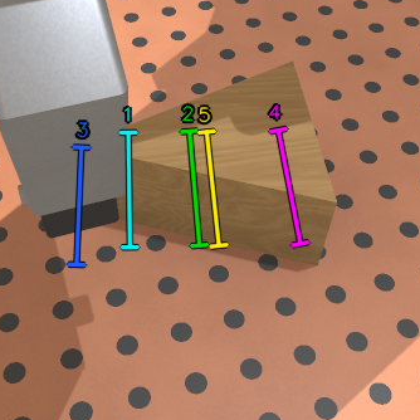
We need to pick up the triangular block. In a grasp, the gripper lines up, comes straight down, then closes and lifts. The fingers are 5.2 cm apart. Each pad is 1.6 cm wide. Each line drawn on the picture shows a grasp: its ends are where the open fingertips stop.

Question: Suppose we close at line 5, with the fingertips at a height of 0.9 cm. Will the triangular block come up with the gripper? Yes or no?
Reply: Yes
